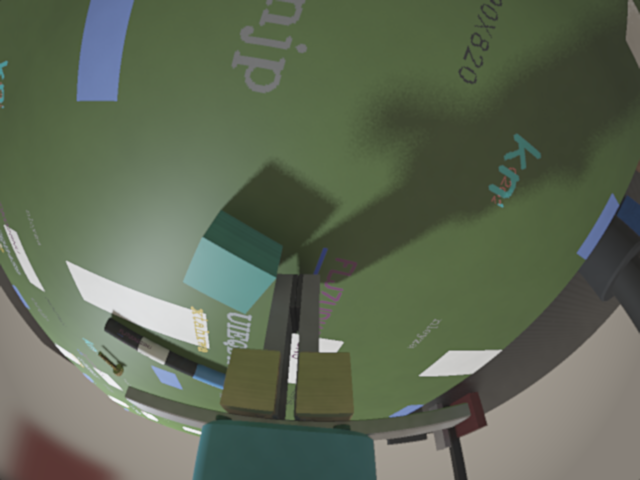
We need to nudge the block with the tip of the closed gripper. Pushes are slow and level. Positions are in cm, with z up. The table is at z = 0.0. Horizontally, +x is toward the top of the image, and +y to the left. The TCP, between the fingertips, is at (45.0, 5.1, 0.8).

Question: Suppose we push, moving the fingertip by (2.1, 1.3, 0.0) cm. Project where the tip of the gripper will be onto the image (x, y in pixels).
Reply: (268, 258)

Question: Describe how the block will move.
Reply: It slides, and turns counterclockwise by about 35° (seen from above).
